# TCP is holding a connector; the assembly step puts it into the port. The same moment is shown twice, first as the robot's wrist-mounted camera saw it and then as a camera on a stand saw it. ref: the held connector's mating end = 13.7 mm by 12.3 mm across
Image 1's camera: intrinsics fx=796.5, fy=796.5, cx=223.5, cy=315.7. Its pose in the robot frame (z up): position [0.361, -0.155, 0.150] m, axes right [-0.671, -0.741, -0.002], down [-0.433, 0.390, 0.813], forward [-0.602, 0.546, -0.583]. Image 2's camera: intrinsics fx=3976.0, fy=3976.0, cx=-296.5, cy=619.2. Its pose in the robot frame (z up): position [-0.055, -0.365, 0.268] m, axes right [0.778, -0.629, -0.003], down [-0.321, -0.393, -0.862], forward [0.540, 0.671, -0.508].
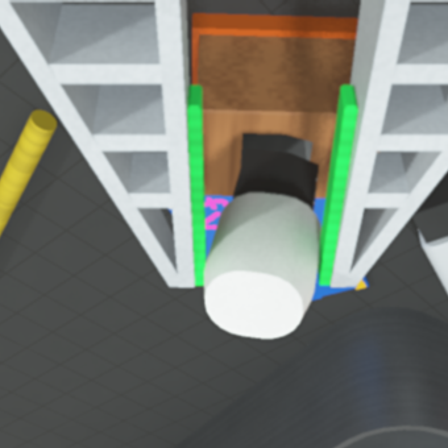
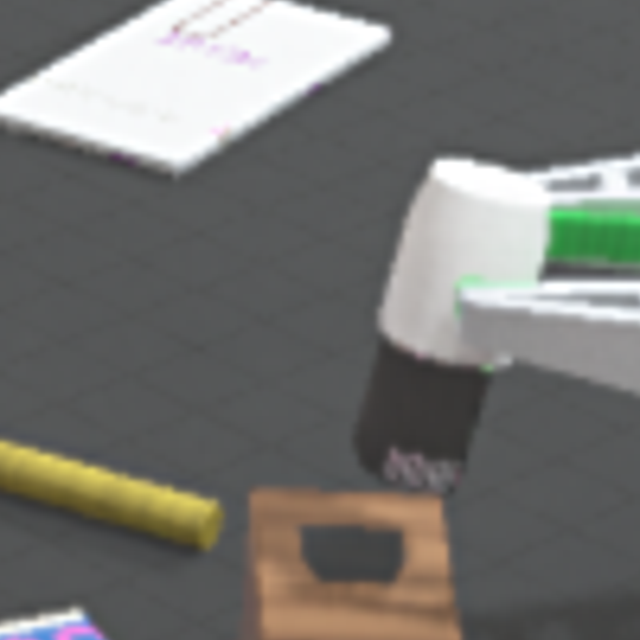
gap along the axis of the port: 11.8 mm
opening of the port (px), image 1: (275, 157)
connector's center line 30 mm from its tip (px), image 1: (259, 279)
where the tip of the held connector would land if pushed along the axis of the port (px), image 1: (278, 137)
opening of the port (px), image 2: (353, 554)
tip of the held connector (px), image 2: (407, 471)

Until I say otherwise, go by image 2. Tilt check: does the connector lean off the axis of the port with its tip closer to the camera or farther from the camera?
closer

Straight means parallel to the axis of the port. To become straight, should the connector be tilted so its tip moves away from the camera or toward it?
It should be tilted so its tip moves away from the camera.

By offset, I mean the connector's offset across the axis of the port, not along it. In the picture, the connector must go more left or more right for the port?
More left

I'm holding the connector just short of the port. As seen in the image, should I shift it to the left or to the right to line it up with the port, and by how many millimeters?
To the left, 5.5 mm
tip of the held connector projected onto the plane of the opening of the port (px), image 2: (398, 556)
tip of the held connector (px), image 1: (281, 179)

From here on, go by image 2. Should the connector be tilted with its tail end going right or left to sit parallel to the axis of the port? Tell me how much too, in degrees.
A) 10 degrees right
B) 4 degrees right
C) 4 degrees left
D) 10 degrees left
D

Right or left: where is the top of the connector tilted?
right
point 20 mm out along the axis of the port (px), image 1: (279, 231)
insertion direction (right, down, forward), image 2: [0.00, 0.86, 0.51]
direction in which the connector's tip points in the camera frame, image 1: [0.17, -0.67, 0.73]
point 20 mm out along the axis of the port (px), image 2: (366, 407)

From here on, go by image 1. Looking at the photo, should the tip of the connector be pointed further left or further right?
It should be pointed further left.

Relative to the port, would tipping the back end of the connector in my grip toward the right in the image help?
Yes

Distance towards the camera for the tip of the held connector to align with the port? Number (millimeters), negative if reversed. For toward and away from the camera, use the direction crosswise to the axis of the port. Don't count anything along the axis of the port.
-5.4

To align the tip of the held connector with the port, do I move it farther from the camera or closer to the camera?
farther
